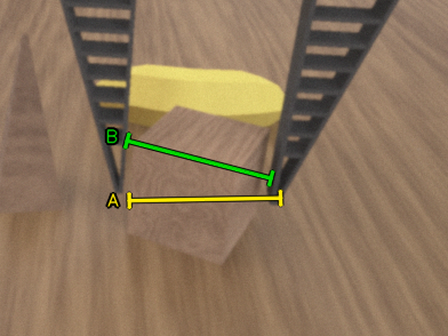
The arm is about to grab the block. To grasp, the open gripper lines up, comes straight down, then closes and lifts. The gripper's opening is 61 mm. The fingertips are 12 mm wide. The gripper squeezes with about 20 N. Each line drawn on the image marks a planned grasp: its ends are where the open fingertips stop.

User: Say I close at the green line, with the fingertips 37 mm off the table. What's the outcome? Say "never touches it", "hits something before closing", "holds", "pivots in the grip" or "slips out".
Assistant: holds
